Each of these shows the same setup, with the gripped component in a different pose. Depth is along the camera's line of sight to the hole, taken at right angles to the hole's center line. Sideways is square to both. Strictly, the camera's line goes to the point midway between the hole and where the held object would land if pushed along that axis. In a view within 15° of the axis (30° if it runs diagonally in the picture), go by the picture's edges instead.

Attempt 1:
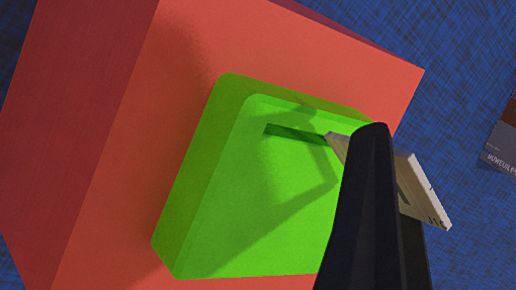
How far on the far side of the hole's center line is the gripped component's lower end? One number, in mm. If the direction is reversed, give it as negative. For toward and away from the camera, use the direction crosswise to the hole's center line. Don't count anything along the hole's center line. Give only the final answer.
10.6

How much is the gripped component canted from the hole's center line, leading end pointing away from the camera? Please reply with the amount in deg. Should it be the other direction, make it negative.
13

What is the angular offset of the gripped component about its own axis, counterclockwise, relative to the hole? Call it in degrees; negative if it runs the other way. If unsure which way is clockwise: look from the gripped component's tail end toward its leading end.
-37
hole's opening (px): x=304, y=137

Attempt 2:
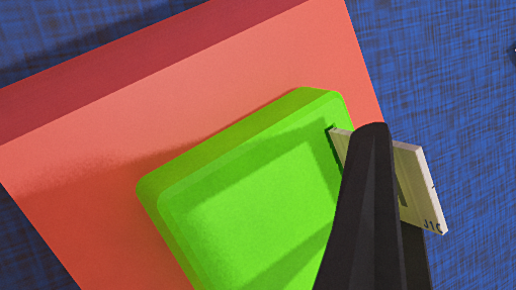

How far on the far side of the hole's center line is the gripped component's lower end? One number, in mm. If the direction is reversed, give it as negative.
0.2

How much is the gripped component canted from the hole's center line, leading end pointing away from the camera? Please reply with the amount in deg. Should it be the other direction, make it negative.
-1

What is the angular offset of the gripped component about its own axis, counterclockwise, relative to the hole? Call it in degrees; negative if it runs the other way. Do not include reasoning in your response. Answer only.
1
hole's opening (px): x=345, y=167

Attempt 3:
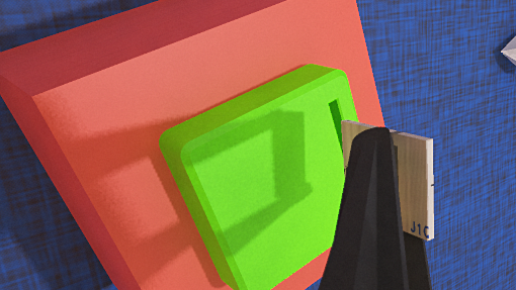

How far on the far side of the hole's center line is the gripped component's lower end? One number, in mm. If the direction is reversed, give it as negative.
-9.4

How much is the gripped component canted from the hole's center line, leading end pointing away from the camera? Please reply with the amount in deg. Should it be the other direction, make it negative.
3

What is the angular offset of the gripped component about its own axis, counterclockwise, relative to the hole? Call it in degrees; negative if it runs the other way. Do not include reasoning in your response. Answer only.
-16
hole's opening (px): x=343, y=139

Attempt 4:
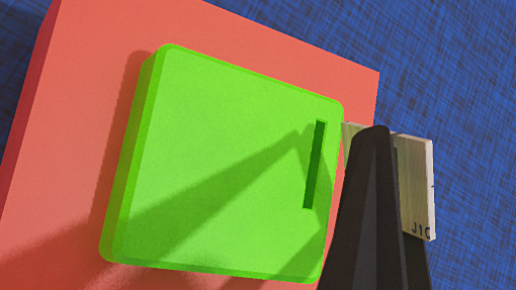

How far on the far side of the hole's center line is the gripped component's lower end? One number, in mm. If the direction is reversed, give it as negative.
4.2

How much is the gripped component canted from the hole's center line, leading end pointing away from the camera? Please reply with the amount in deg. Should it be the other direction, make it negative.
-1

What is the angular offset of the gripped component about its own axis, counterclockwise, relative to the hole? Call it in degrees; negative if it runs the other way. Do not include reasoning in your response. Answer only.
27
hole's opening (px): x=315, y=164

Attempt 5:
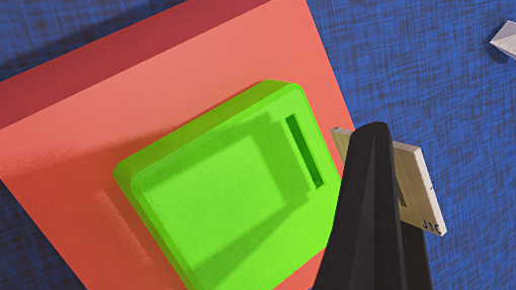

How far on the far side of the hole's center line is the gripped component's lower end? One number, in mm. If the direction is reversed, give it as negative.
0.0

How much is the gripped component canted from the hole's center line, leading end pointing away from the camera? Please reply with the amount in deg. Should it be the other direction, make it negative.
0

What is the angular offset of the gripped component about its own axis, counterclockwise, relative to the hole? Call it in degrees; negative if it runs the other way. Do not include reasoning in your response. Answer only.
0
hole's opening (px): x=306, y=153

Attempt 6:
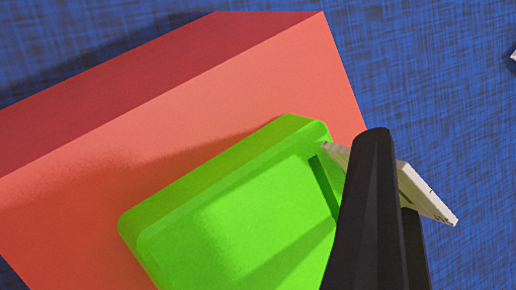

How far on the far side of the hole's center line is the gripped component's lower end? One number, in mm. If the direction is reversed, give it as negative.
2.6

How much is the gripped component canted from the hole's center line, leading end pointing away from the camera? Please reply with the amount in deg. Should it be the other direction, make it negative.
1

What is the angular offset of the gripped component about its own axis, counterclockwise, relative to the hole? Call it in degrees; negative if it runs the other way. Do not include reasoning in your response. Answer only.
21
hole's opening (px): x=330, y=196

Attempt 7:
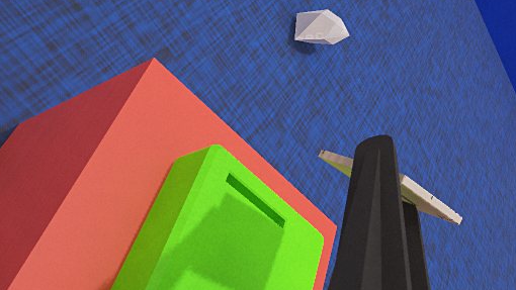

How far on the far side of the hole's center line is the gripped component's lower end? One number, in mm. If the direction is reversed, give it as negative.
3.8

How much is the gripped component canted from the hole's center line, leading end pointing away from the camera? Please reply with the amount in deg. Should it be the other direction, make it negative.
24

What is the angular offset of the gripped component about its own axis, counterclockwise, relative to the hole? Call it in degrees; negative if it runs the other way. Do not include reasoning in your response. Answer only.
10
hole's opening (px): x=258, y=201

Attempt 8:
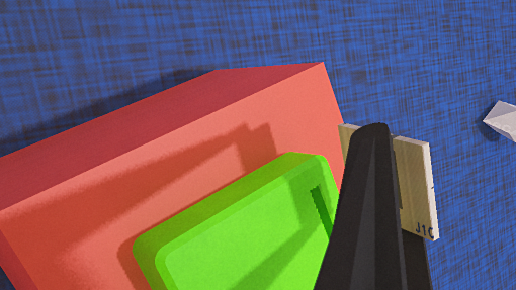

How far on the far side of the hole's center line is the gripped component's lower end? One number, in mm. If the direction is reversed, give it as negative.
-6.3

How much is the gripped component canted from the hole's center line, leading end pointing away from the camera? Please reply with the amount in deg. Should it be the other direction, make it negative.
1

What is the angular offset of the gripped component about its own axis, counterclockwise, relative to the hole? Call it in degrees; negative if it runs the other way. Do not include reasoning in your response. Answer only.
-7
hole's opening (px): x=329, y=226
